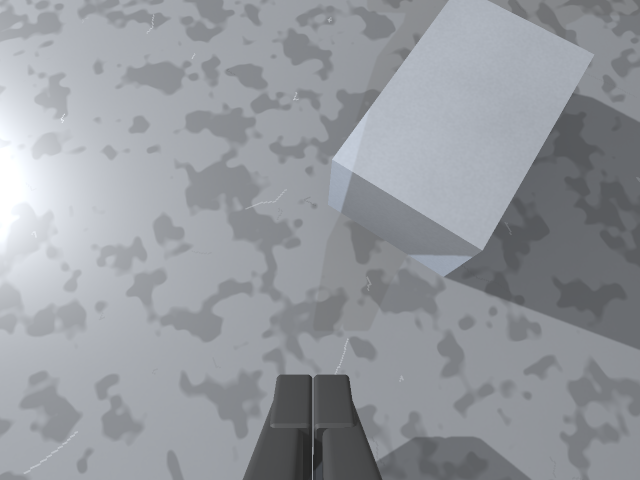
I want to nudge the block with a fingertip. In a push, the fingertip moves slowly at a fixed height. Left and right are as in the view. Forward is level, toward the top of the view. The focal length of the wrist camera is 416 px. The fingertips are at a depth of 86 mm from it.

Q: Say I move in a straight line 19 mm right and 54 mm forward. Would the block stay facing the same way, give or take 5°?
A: No

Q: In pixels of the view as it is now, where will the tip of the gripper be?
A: (393, 166)

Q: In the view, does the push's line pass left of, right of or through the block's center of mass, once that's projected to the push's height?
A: Left of it

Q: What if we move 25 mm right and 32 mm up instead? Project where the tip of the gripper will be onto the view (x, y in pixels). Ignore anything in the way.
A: (498, 424)
